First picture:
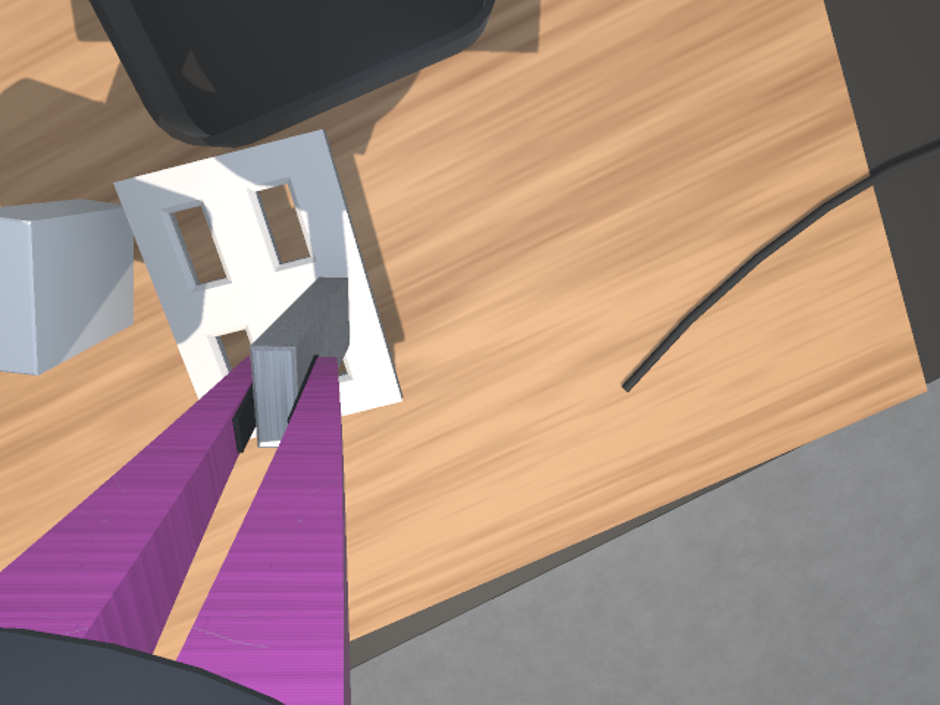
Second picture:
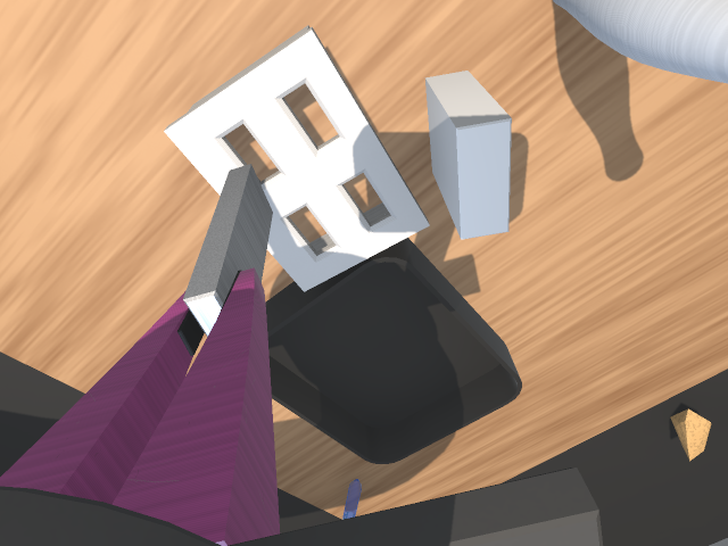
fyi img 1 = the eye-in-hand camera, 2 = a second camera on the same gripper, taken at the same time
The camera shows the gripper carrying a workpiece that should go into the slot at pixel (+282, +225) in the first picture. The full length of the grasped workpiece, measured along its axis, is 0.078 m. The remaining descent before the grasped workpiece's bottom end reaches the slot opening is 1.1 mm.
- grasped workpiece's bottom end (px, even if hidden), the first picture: (335, 310)
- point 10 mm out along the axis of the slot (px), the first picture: (274, 228)
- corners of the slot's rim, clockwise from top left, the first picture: (253, 191), (286, 183), (309, 257), (278, 265)
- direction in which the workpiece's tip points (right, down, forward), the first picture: [-0.05, -0.29, 0.96]
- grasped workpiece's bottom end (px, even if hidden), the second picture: (252, 191)
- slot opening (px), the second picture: (311, 233)
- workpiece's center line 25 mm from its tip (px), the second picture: (243, 223)
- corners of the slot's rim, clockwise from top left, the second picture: (285, 219), (305, 207), (336, 247), (316, 258)
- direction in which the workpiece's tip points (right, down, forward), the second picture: [-0.07, -0.59, 0.81]
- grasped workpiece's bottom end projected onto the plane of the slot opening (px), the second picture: (252, 189)
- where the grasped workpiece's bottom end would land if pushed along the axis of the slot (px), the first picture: (335, 310)
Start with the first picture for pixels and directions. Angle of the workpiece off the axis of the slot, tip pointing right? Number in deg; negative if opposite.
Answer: 0
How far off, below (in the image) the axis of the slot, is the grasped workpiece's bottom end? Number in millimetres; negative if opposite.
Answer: 26.4
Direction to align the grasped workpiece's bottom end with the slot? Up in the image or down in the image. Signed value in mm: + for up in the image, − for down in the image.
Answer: 26.4
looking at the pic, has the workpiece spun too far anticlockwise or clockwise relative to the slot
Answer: clockwise
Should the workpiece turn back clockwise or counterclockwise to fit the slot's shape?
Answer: counterclockwise
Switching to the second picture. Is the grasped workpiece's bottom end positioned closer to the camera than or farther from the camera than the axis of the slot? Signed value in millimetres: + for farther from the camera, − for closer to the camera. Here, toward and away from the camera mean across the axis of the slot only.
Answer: -16.1
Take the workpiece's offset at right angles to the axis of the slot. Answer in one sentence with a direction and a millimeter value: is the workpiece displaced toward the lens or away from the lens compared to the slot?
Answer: It is displaced 16.1 mm toward the lens.
